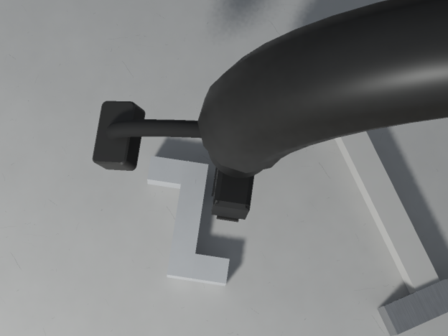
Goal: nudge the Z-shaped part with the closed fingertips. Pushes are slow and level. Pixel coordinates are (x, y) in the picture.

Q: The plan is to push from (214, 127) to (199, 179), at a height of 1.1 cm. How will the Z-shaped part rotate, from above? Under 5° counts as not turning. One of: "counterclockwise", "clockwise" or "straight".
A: straight
